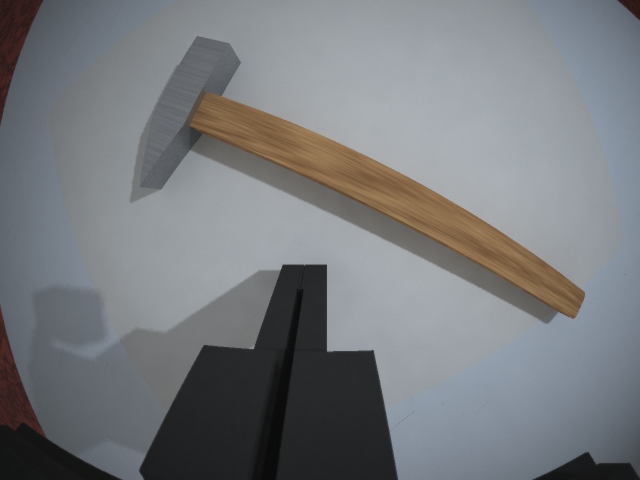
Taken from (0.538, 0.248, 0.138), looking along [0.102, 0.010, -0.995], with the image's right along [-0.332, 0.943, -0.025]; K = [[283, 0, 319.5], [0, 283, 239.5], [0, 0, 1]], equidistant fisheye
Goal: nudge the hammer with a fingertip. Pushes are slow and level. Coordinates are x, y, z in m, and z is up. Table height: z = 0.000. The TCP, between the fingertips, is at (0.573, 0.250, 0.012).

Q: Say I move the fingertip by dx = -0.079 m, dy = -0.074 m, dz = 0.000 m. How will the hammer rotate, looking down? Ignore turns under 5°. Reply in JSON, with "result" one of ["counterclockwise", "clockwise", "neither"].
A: {"result": "counterclockwise"}

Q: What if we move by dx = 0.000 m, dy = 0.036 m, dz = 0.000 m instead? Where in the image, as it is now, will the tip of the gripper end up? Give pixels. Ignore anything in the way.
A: (377, 310)
